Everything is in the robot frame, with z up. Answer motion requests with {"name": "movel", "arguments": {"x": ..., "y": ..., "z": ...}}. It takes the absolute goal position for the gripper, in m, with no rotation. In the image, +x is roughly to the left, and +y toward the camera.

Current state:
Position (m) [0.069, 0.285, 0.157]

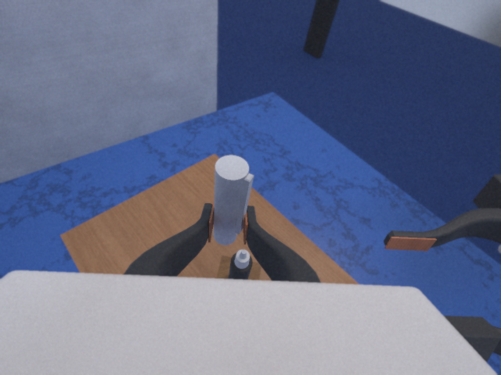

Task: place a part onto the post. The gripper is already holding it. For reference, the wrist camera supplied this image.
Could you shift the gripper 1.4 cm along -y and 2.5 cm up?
{"name": "movel", "arguments": {"x": 0.069, "y": 0.271, "z": 0.182}}
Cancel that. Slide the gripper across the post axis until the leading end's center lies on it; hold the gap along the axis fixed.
{"name": "movel", "arguments": {"x": 0.056, "y": 0.283, "z": 0.157}}
